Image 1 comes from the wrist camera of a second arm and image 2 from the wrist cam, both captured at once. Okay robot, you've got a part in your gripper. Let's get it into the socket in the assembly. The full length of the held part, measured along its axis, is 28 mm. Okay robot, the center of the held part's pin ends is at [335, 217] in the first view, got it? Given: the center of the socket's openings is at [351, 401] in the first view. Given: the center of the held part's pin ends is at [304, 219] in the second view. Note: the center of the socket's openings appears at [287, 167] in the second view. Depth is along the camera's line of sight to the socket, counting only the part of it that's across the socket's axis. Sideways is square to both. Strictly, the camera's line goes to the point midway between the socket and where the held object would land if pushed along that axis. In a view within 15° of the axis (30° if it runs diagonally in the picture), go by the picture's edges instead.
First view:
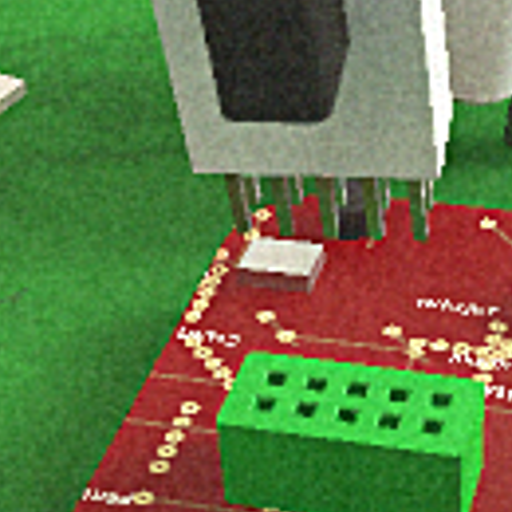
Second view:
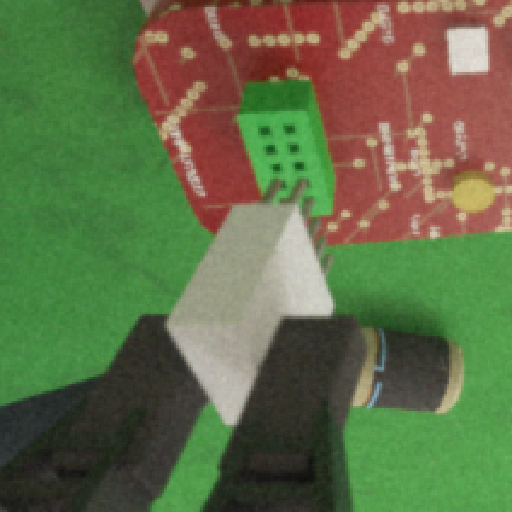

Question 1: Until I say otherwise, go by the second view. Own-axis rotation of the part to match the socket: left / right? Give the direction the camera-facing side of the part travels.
Right
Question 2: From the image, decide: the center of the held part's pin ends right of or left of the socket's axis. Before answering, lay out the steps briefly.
Leading end at [304, 219], socket at [287, 167]
Gap along the axis ≈ 14.8 mm
Pushed straight in, it lands at [312, 156]
Its miss has a component of 23.6 px right
Scale that way ≈ 6.85 px/mm
Offset = 23.6 / 6.85 = 3.4 mm
Final answer: Right
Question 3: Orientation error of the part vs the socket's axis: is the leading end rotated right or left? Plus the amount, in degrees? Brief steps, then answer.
Leading end at [304, 219]
20 mm back along its center line: [255, 325]
If it were straight, that would be at [290, 327]
The difference has a component of 34.4 px left
At about 8.71 px/mm, that's 34.4 / 8.71 = 3.9 mm
Its rear end leans asin(3.9 / 20) = 11° that way, so its leading end points right
Final answer: Right, 11 degrees
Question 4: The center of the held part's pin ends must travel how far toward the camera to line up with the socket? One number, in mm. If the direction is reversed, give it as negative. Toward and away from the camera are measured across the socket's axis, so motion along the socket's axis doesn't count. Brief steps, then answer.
The second view: leading end at [304, 219], socket at [287, 167]
The first view: leading end at [335, 217], socket at [351, 401]
Let g be the gap along the axis, d the offset away from the second view's camera, and s the offset to the right in the second view
s ≈ 3.4 mm
In the second view it looks 6.8 mm out along the axis: 0.62 g + 0.78 d - 0.02 s = 6.8
In the first view it looks 14.5 mm out along the axis: 0.79 g - 0.34 d + 0.51 s = 14.5
Solving: g = 14.9 mm, d = -3.0 mm
Final answer: -3.0
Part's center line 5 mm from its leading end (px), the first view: [328, 169]
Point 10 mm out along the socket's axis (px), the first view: [347, 300]
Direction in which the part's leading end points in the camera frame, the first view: [0.21, 0.59, 0.78]
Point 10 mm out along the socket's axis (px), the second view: [280, 209]
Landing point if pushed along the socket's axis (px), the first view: [343, 368]
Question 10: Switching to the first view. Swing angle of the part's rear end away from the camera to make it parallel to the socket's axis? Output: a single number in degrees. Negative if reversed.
+11
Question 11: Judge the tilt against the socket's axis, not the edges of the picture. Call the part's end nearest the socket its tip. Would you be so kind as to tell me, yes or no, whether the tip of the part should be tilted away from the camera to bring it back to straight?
No
